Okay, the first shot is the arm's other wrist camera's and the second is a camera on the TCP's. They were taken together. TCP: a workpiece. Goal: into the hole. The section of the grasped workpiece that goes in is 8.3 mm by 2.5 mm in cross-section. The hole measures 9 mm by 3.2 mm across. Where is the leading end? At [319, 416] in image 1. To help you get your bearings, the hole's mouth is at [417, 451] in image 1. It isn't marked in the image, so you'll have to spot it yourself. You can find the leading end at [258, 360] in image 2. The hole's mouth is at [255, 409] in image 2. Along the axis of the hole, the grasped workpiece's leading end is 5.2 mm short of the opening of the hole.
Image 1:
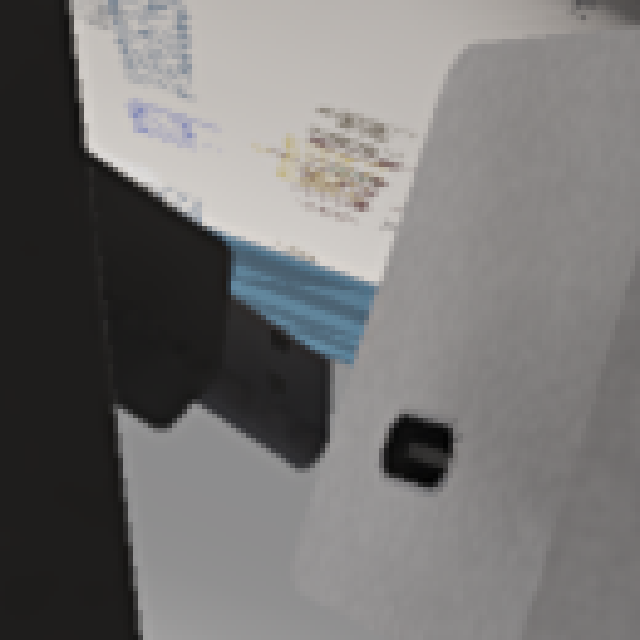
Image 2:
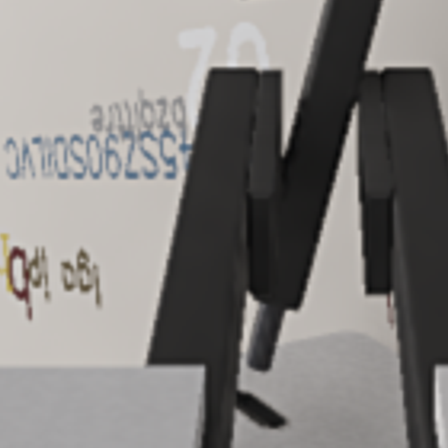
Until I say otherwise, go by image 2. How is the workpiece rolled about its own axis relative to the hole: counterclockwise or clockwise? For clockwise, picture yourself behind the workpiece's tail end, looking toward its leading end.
clockwise
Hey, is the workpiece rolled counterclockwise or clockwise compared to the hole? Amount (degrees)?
35° clockwise
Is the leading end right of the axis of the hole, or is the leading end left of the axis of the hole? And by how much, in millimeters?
0.1 mm left
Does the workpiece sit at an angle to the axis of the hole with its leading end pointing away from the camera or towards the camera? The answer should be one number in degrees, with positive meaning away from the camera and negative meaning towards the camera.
-8
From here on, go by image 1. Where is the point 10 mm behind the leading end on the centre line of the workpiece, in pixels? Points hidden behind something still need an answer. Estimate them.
[150, 305]
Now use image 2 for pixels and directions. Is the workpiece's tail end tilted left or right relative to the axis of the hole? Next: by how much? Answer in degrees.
11° right
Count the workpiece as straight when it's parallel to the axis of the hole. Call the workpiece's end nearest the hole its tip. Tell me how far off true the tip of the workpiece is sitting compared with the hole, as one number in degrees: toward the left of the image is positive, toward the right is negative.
11°
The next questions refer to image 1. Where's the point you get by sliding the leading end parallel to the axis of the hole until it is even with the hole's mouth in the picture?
[416, 451]
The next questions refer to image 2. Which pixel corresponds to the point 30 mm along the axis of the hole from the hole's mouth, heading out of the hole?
[274, 121]
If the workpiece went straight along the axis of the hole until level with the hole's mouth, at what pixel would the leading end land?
[254, 409]
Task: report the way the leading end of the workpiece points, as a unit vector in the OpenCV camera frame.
[-0.25, 0.97, 0.03]
